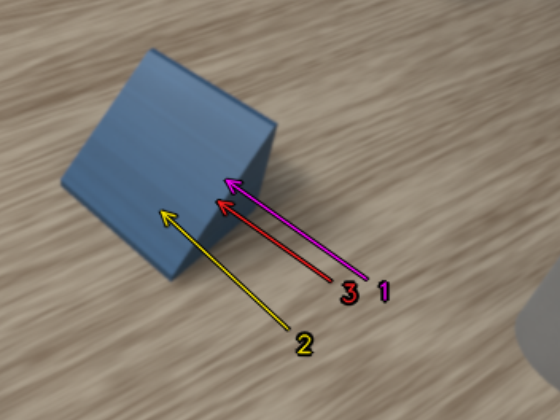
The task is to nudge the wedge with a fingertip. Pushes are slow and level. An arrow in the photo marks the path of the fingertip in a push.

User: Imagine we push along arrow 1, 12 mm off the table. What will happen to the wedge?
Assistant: It slides, and turns counterclockwise by about 15° (seen from above).
